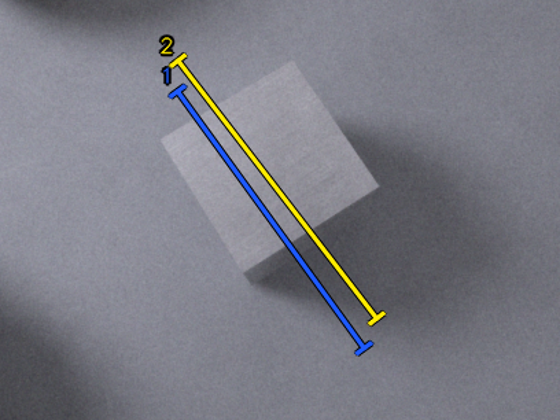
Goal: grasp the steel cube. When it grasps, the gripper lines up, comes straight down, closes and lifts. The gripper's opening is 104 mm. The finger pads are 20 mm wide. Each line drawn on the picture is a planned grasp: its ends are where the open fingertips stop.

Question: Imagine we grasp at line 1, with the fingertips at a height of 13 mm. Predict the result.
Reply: It's held firmly, and lifts cleanly.
